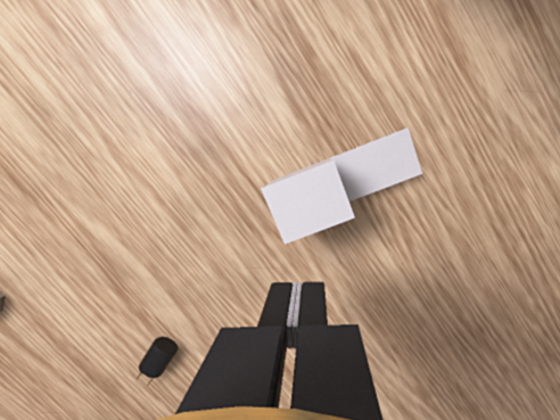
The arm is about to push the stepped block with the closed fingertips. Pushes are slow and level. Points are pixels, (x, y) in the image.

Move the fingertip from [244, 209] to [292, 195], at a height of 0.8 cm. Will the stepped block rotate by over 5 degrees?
No.
